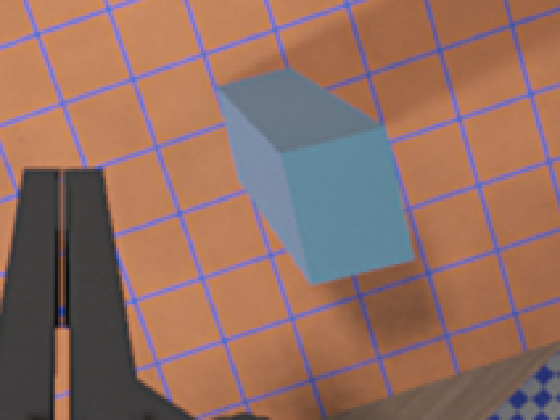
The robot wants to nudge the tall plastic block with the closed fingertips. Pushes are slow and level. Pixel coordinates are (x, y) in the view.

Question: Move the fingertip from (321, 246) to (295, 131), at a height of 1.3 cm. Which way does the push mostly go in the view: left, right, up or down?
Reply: up

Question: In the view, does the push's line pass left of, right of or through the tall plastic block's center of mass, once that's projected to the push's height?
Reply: Right of it

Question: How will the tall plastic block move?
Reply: It slides, and turns counterclockwise by about 20° (seen from above).
